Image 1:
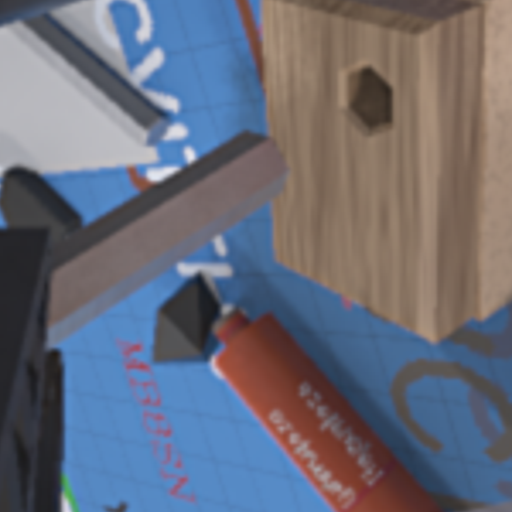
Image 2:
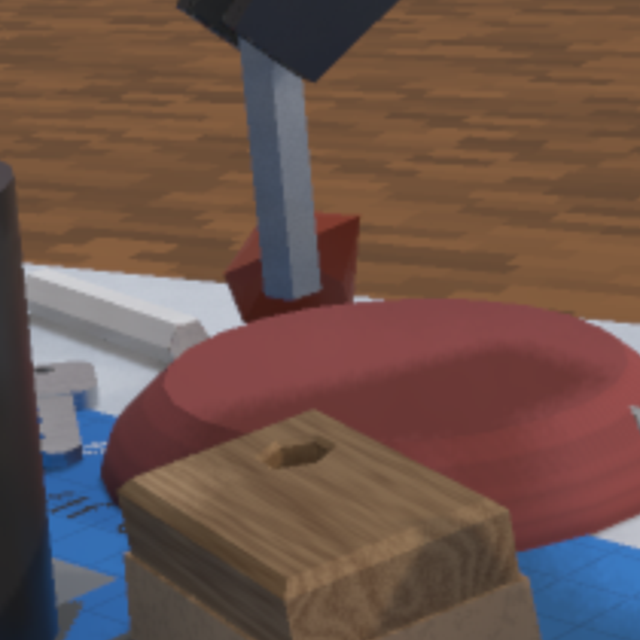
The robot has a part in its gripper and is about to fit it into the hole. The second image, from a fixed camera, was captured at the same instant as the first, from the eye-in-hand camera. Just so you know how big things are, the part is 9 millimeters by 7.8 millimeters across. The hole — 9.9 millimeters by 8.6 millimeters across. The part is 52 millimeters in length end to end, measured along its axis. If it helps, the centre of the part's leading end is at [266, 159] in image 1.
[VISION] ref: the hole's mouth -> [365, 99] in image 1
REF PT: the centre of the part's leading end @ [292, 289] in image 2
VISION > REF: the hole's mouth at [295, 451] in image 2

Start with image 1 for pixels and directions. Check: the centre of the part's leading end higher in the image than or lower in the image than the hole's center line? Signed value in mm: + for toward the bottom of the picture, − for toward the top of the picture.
2.0
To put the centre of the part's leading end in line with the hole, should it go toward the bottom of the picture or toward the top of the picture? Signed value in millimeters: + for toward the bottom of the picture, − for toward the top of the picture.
-2.0
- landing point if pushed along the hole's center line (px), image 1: [389, 104]
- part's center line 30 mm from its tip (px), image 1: [68, 285]
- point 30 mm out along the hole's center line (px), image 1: [201, 170]
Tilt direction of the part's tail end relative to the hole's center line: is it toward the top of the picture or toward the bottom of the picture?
down
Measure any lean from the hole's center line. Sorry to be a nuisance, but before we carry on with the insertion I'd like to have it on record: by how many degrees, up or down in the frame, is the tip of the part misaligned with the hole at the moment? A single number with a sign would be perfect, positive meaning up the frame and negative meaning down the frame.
+7°
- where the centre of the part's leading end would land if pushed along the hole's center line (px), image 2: [321, 440]
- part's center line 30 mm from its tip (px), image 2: [273, 87]
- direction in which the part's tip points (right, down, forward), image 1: [0.70, -0.39, 0.60]
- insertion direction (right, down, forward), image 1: [0.74, -0.27, 0.62]
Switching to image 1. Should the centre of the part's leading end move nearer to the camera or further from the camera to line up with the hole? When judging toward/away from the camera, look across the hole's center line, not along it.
further
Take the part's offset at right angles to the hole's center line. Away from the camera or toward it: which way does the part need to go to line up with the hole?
away
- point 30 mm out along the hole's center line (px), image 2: [257, 254]
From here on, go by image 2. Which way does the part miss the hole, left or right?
right
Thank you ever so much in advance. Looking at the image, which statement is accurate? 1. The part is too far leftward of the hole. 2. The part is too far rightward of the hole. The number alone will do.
2
